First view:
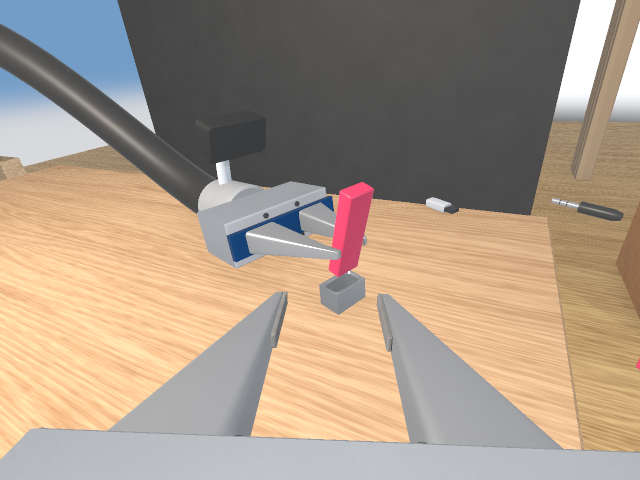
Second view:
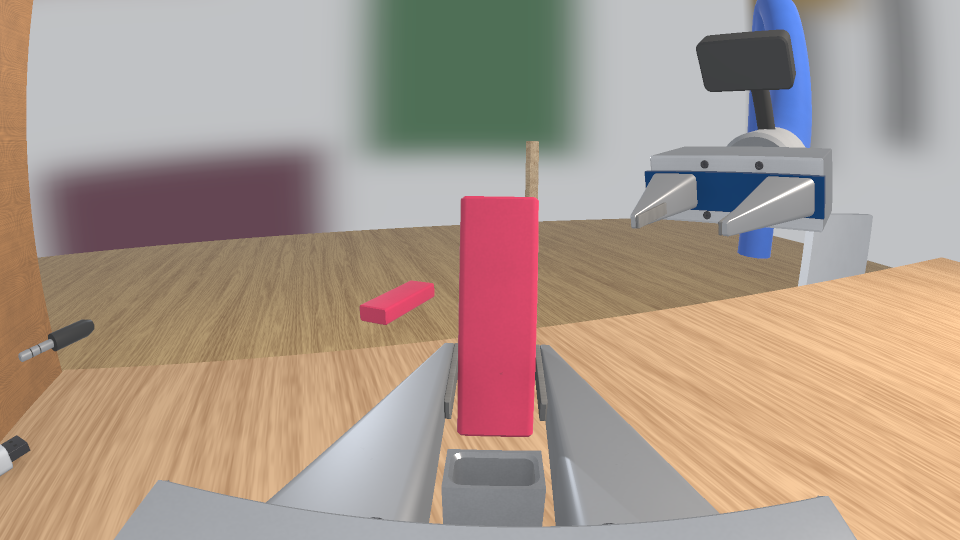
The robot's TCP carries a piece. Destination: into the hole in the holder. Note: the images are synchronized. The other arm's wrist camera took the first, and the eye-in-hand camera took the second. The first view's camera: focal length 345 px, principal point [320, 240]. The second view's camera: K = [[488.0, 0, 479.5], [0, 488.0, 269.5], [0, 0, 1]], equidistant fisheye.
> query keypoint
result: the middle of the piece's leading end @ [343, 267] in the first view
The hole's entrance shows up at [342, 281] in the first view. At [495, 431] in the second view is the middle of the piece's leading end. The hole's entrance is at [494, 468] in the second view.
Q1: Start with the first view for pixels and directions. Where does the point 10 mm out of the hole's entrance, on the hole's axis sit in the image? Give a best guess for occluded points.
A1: [341, 270]
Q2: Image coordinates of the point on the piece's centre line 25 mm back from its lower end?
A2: [347, 243]
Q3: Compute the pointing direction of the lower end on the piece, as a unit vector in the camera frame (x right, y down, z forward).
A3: [-0.09, 0.78, 0.62]
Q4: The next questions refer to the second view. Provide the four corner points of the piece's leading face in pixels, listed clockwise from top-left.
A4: [461, 424], [528, 426], [530, 437], [459, 435]
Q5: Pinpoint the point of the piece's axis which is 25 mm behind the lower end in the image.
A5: [496, 351]
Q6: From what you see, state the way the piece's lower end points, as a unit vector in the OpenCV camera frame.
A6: [-0.02, 1.00, 0.00]
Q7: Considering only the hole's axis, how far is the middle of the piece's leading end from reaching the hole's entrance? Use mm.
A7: 13.4 mm
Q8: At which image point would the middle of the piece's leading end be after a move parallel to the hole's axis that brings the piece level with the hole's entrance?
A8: [494, 465]
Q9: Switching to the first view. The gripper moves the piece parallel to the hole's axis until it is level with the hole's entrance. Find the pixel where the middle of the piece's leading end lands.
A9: [343, 282]
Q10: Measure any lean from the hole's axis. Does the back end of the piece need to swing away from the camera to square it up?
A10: Yes
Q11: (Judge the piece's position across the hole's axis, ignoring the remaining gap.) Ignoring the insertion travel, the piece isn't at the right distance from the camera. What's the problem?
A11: It's too close to the camera.
